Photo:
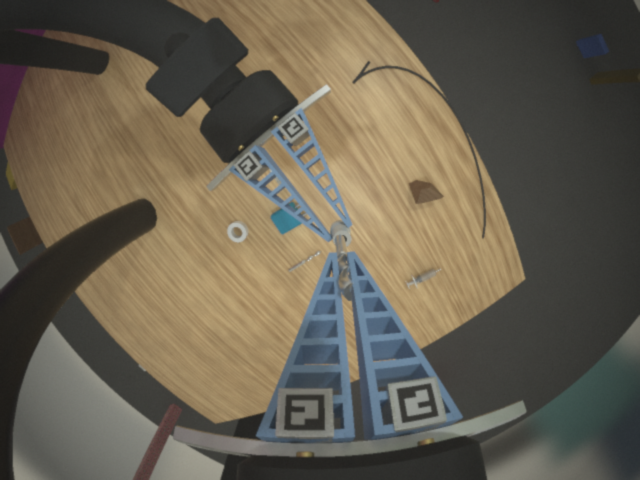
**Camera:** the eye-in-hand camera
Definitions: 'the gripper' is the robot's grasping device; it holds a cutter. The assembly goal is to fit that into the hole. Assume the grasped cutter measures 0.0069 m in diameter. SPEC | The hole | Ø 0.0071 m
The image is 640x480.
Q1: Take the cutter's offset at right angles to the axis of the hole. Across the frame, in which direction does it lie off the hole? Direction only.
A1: left

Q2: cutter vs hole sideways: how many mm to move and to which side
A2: 1.7 mm, right

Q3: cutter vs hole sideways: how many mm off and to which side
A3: 1.7 mm, left

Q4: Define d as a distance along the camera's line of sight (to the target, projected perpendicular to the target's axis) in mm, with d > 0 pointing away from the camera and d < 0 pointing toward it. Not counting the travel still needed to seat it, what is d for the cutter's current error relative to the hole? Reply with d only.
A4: -4.8

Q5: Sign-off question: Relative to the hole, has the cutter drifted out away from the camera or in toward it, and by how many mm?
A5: In toward the camera, 4.8 mm
